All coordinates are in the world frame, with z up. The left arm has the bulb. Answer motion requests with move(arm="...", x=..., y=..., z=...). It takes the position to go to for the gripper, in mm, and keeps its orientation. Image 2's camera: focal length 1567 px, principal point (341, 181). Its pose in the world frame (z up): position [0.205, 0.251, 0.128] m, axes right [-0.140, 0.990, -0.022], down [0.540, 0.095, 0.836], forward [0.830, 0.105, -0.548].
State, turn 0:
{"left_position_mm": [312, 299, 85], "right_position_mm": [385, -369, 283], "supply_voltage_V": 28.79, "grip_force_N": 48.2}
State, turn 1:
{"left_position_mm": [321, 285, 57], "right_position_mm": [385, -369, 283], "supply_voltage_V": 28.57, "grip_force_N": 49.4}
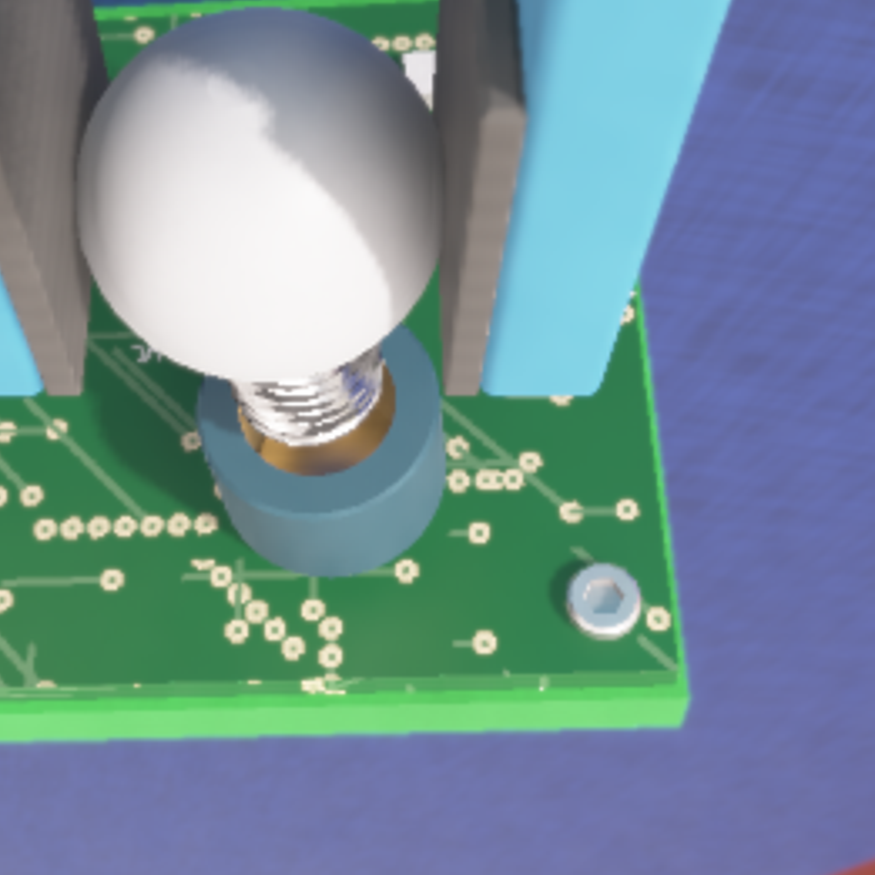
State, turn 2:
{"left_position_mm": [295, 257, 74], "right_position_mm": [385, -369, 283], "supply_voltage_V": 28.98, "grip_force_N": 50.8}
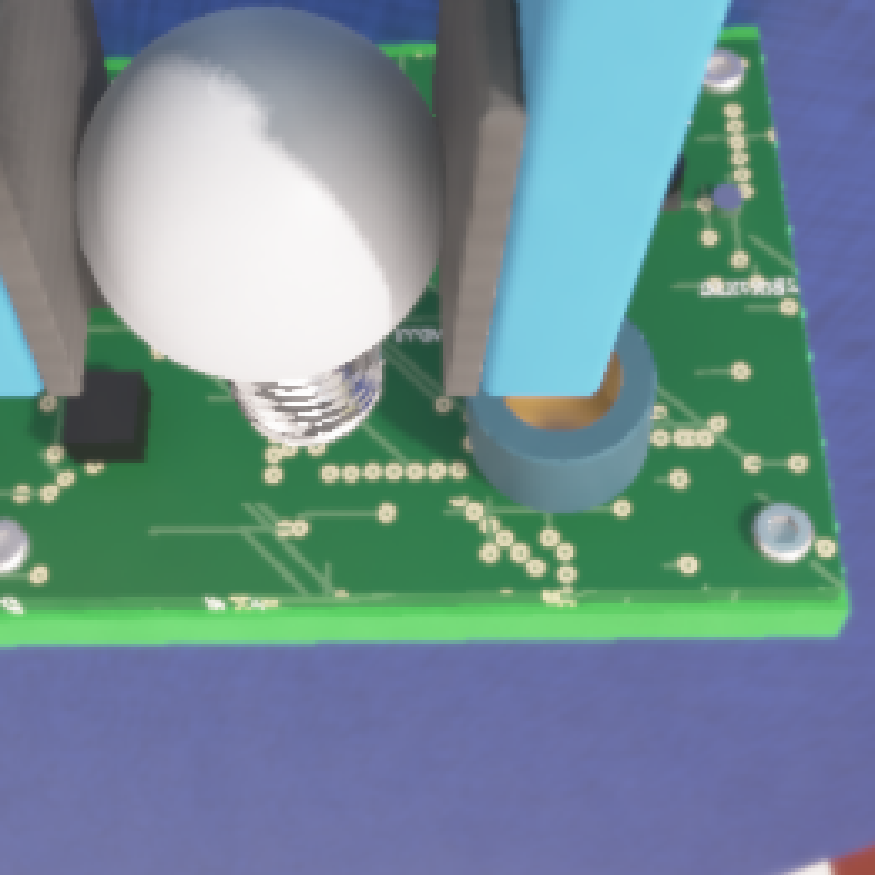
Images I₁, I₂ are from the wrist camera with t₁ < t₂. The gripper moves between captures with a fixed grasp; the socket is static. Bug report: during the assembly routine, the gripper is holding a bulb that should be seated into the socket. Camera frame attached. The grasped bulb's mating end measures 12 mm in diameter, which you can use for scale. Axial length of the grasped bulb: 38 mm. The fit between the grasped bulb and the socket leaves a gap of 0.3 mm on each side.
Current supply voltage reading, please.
28.98 V

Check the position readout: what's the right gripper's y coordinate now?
-369 mm
